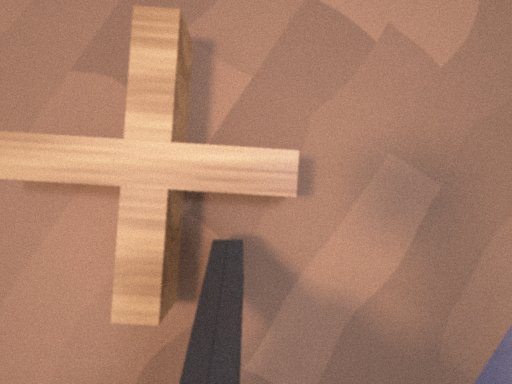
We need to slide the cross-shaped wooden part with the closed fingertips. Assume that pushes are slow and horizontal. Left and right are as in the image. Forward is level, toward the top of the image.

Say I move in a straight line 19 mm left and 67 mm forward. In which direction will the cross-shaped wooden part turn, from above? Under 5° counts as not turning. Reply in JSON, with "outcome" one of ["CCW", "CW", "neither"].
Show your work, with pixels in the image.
The push goes from (229, 258) to (188, 111).
In the image, it goes mostly up.
The center of mass is at (157, 167).
The push's line passes right of the center of mass.
Pushing up, right of the center of mass, turns it counterclockwise.
Answer: {"outcome": "CCW"}
